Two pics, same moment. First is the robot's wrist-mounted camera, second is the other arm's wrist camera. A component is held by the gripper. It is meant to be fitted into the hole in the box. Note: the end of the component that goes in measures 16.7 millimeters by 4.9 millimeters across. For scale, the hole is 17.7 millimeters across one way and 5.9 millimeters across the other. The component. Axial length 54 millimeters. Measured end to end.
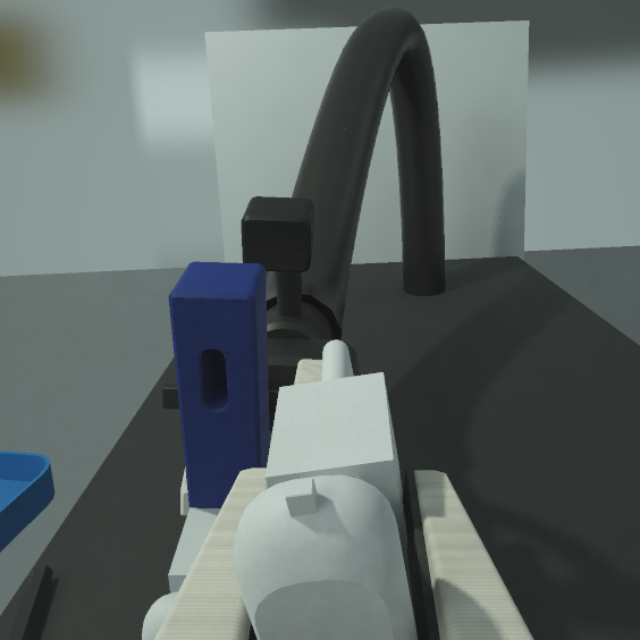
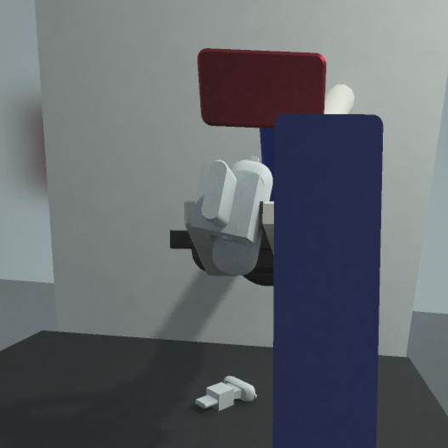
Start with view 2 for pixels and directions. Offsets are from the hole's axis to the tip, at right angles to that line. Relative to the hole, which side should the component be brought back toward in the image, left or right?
Right

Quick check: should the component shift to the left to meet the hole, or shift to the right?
It should shift to the right.

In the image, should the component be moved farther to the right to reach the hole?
Yes

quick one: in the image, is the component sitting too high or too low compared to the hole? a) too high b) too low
a

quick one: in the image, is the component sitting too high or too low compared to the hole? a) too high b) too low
a
